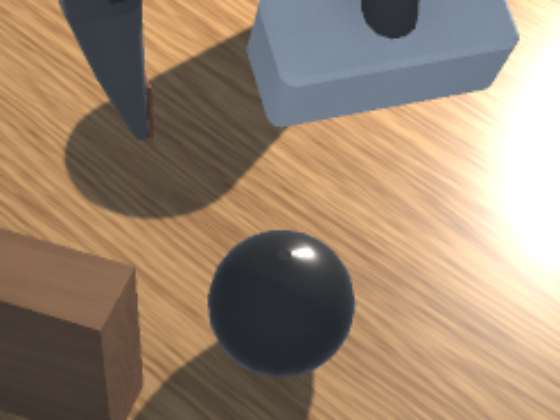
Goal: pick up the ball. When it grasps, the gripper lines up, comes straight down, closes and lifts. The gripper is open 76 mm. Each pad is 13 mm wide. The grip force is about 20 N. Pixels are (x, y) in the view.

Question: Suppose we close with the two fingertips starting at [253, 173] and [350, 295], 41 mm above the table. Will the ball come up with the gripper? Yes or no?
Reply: No
